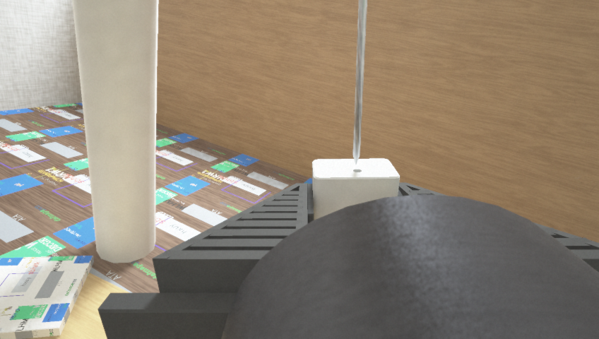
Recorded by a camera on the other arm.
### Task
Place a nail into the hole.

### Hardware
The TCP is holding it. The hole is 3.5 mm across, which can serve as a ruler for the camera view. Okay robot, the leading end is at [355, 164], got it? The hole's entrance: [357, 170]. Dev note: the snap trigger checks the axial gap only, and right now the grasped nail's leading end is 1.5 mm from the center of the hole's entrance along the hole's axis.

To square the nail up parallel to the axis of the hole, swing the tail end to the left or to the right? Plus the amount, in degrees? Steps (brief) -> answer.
Leading end at [355, 164]
50 mm back along its center line: [361, 30]
If it were straight, that would be at [363, 29]
The difference has a component of 1.9 px to the left
At about 2.98 px/mm, that's 1.9 / 2.98 = 0.6 mm
Its tail end leans asin(0.6 / 50) = 1° that way, so its leading end points to the right
Answer: Right, 1°
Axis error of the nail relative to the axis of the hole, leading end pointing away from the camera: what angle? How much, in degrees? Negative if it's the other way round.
2
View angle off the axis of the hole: 67°
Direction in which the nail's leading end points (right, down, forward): [0.04, 0.91, 0.42]
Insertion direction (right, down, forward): [0.02, 0.92, 0.39]
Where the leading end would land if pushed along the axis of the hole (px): [355, 167]
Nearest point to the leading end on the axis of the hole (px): [357, 167]
